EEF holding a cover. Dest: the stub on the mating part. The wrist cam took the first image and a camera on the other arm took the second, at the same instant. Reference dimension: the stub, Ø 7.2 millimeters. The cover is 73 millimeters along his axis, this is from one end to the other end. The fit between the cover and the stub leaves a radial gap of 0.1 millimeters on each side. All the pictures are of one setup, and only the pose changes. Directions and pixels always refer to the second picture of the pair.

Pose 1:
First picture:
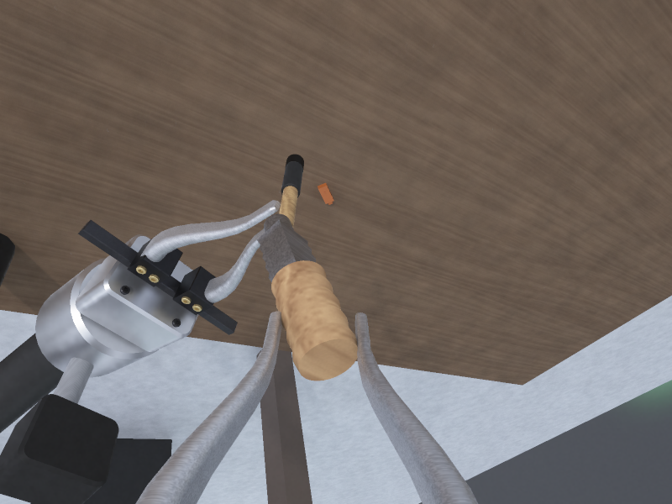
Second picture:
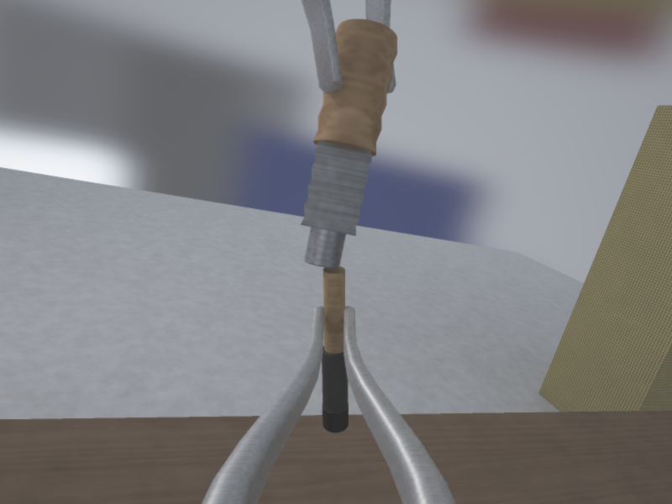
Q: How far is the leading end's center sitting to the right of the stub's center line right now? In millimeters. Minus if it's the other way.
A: -3.9

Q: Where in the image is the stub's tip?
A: (333, 269)

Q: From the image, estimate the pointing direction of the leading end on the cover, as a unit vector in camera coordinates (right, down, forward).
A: [-0.20, 0.98, 0.07]

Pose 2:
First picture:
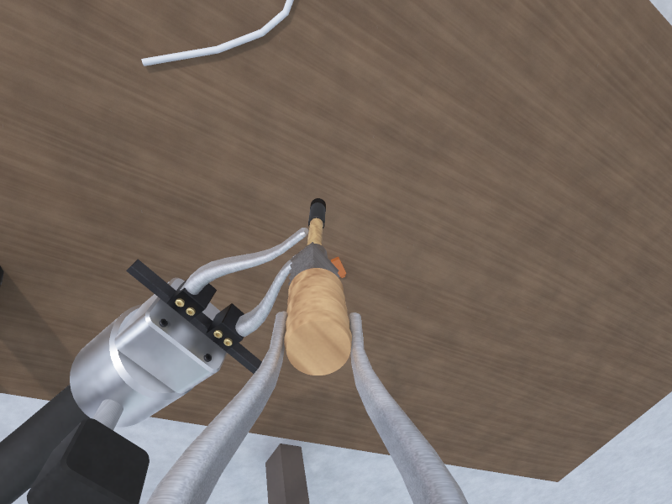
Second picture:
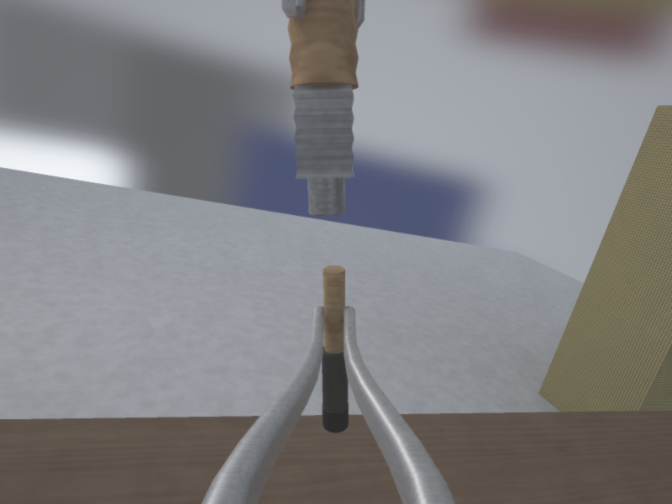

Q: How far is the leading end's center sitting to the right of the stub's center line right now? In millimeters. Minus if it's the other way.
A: -1.9

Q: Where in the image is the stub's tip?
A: (333, 269)

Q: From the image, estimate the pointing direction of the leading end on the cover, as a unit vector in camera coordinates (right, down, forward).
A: [0.02, 0.97, 0.23]

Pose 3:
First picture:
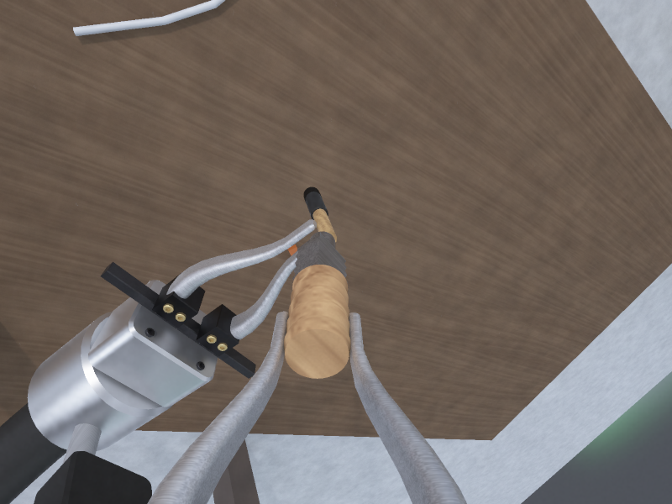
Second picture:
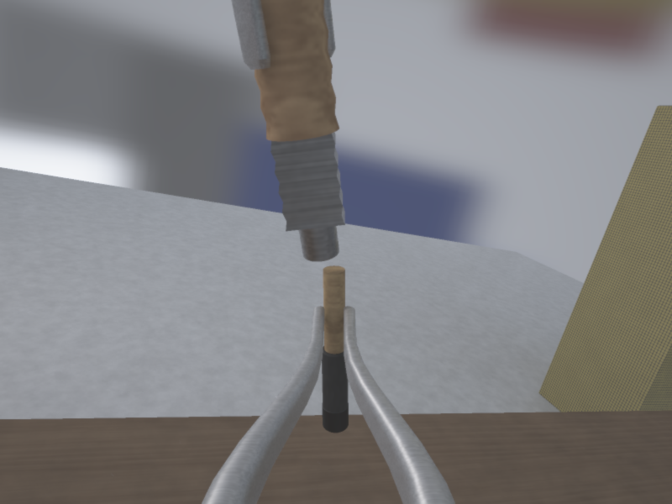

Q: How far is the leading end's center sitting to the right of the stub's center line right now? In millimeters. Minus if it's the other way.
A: -3.9

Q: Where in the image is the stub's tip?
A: (333, 269)

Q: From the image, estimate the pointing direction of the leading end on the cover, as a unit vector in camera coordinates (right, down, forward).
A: [0.12, 0.89, 0.44]

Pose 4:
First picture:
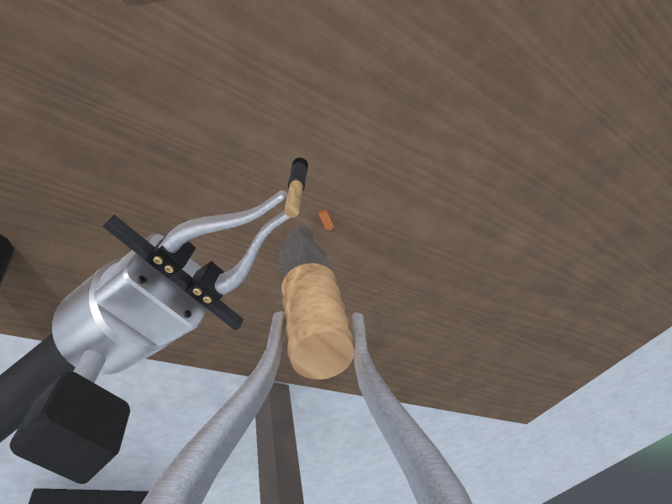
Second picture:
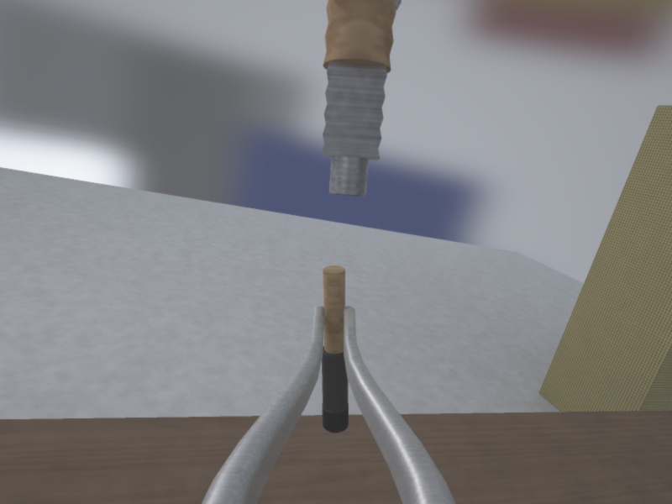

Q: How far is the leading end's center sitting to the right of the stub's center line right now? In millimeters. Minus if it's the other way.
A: +4.4

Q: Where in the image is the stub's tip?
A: (333, 269)

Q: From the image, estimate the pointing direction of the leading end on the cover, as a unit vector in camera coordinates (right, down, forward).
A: [-0.07, 0.98, 0.18]

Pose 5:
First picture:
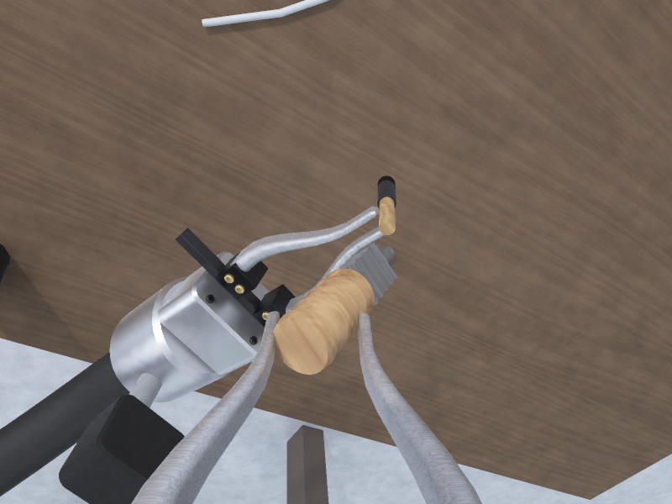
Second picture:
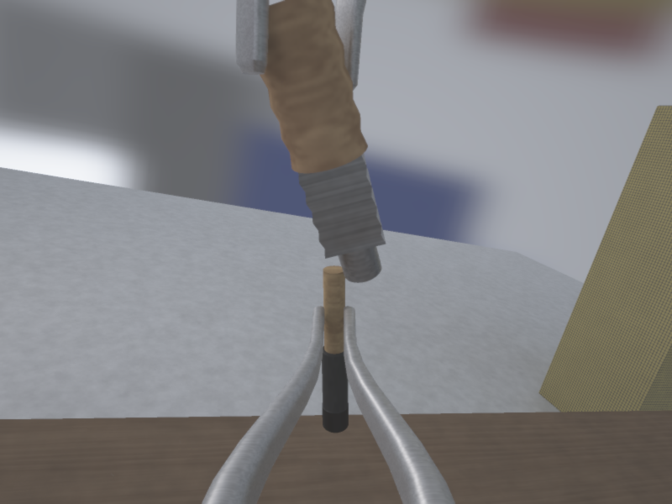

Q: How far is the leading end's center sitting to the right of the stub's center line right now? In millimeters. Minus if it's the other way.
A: +9.2

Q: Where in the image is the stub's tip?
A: (333, 269)

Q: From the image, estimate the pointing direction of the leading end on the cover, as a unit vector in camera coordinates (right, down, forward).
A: [0.27, 0.82, 0.51]
